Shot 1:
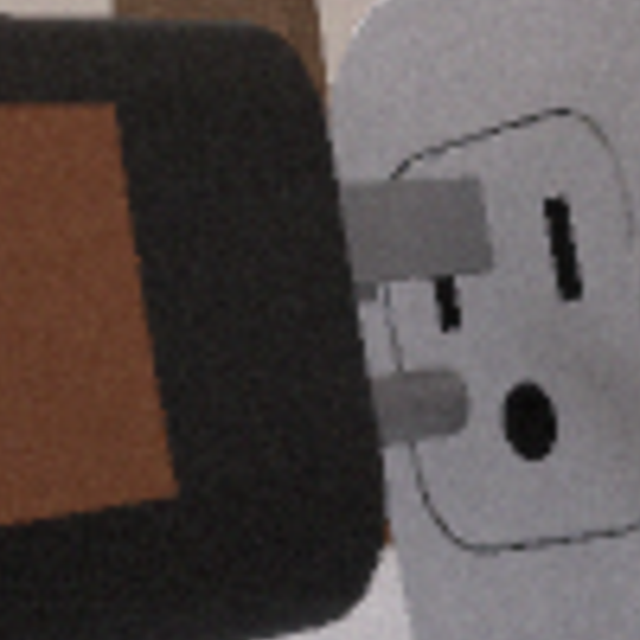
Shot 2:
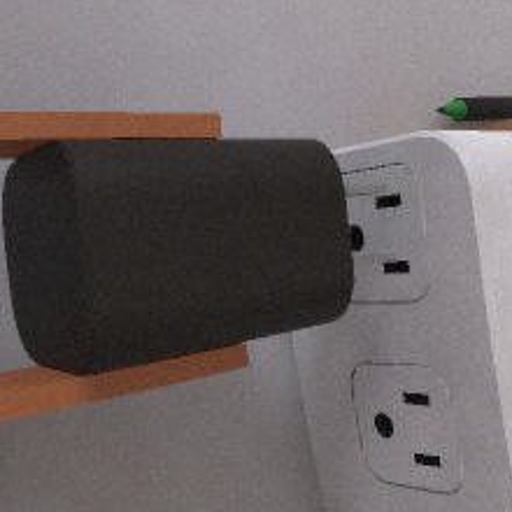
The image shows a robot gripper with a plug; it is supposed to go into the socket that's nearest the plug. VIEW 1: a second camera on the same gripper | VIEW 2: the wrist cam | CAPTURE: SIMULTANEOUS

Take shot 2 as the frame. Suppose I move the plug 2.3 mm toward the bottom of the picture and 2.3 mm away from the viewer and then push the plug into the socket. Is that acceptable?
Yes. It's already straight, so go ahead.
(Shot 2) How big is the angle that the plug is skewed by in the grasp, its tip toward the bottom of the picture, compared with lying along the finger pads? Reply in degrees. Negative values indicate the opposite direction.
0
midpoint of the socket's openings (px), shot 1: (514, 338)
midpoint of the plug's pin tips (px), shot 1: (437, 315)
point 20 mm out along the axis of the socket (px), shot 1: (288, 364)
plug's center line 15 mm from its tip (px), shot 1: (265, 333)
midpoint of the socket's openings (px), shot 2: (374, 236)
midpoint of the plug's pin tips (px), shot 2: (363, 225)
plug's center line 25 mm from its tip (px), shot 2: (256, 237)
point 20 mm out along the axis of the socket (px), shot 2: (294, 246)
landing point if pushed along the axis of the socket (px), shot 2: (380, 223)
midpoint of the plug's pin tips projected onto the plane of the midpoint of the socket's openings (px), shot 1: (486, 310)
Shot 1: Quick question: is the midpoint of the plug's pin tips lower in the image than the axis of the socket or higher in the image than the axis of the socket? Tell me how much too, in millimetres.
2.1 mm higher
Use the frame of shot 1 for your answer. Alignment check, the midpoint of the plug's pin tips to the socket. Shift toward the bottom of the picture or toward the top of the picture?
down
